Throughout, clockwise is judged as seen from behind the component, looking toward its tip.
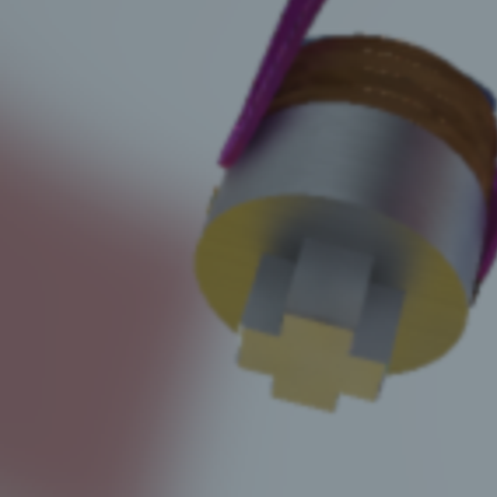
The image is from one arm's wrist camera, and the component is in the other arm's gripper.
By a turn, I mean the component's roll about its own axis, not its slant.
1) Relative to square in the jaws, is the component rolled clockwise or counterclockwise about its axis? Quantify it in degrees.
clockwise, 20 degrees
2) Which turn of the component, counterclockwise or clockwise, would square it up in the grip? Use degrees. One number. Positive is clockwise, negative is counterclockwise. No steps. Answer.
-20
